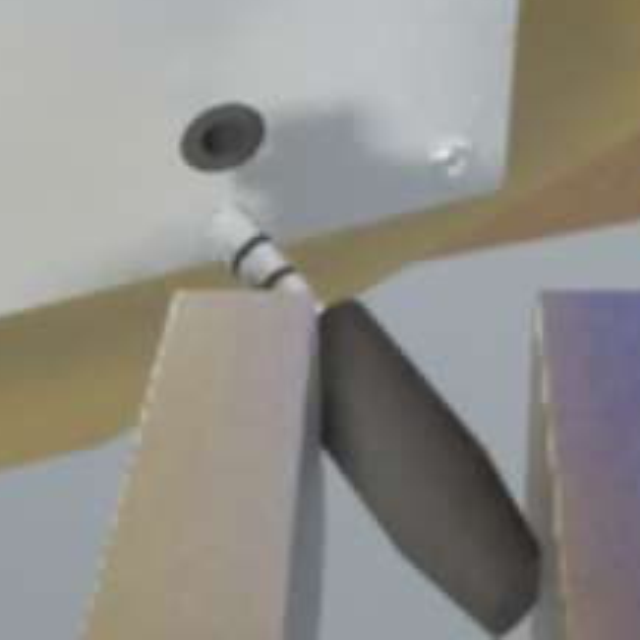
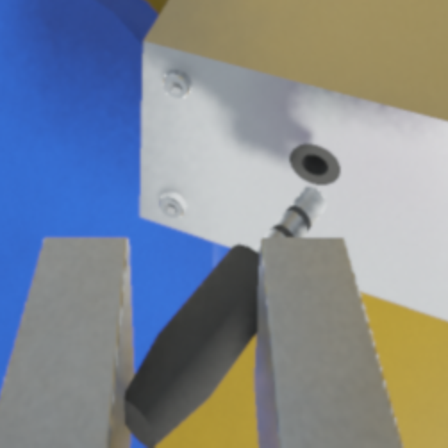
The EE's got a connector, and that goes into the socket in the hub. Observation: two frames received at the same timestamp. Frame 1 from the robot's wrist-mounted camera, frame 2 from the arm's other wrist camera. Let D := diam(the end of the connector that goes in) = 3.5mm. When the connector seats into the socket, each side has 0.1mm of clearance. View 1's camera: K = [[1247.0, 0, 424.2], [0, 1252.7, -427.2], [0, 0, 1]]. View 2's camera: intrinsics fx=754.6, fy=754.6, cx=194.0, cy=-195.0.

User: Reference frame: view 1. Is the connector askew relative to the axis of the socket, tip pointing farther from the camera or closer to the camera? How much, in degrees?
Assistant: Closer, 2°
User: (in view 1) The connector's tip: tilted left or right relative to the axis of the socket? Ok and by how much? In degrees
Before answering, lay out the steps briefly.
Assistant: Tip at (222,218)
30 mm back along its center line: (473,538)
If it were straight, that would be at (316,635)
The difference has a component of 180.7 px right
At about 17.43 px/mm, that's 180.7 / 17.43 = 10.4 mm
Its tail end leans asin(10.4 / 30) = 20° that way, so its tip points left
Answer: Left, 20°
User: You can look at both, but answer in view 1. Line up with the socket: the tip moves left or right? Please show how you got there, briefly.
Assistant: Tip at (222,218), socket at (223,138)
Gap along the axis ≈ 6.5 mm
Pushed straight in, it lands at (208,156)
Its miss has a component of 18.4 px left
Scale that way ≈ 12.47 px/mm
Offset = 18.4 / 12.47 = 1.5 mm
Answer: Right
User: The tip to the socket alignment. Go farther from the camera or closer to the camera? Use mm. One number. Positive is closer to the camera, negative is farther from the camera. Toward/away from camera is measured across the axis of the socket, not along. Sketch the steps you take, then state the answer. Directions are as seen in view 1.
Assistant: View 1: tip at (222,218), socket at (223,138)
View 2: tip at (316,195), socket at (314,164)
Let g be the gap along the axis, d the offset away from view 1's camera, and s the offset to the right in view 1
s ≈ -1.5 mm
In view 1 it looks 5.6 mm out along the axis: 0.71 g + 0.7 d + 0.01 s = 5.6
In view 2 it looks 3.5 mm out along the axis: 0.72 g - 0.67 d + 0.16 s = 3.5
Solving: g = 6.5 mm, d = 1.4 mm
Answer: +1.4
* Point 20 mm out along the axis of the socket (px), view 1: (275,353)
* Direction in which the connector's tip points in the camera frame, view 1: [-0.63, -0.28, 0.72]
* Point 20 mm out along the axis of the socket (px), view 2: (283,296)
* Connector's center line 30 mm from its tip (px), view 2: (164,388)
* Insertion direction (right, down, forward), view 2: [0.32, -0.34, 0.88]
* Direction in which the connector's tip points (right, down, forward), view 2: [0.63, -0.28, 0.72]
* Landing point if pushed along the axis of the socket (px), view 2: (325,158)
